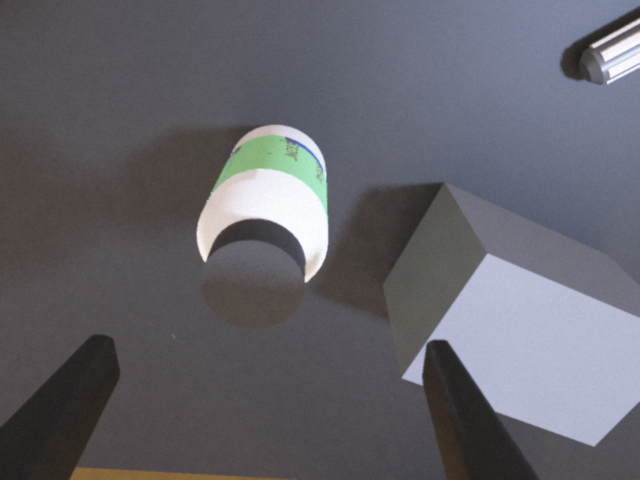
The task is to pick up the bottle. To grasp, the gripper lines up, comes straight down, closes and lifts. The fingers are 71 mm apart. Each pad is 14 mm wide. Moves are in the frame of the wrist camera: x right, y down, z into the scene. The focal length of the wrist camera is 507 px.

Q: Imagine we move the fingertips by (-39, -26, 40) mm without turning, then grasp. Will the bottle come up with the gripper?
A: No

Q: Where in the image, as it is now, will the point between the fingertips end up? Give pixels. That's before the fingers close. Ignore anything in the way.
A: (156, 243)

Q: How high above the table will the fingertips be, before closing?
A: 64 mm
